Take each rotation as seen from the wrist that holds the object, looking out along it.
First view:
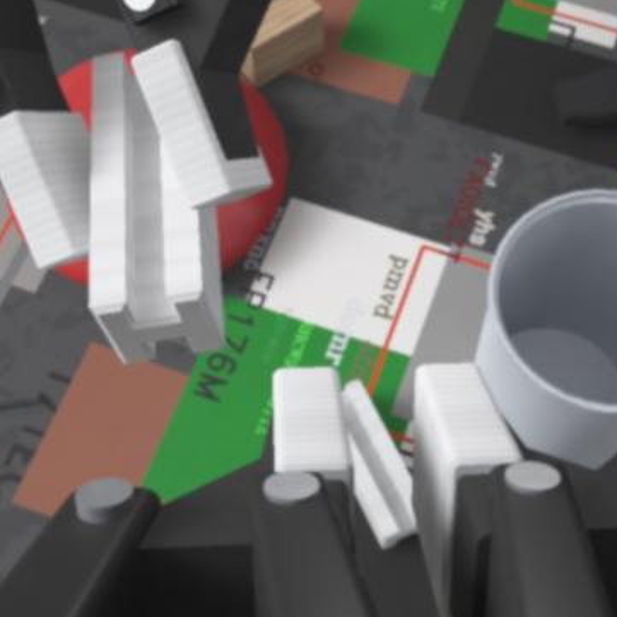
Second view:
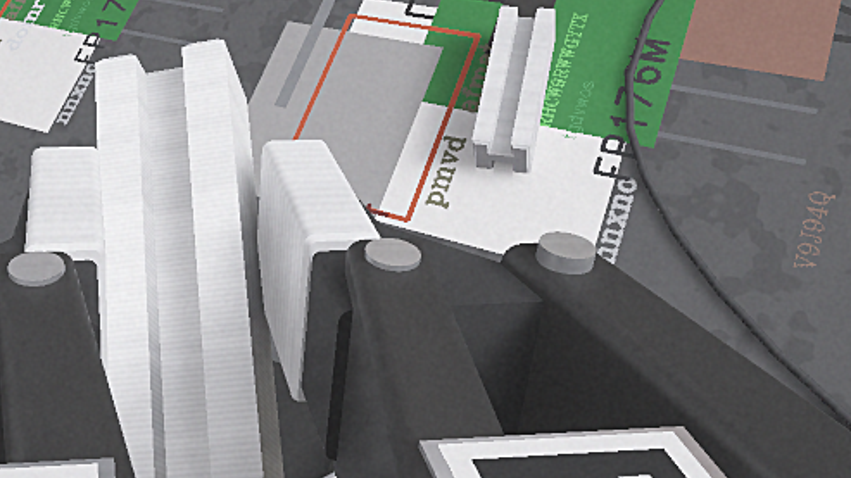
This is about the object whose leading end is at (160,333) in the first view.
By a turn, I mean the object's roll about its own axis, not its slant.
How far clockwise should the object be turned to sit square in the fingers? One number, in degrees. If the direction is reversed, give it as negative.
18
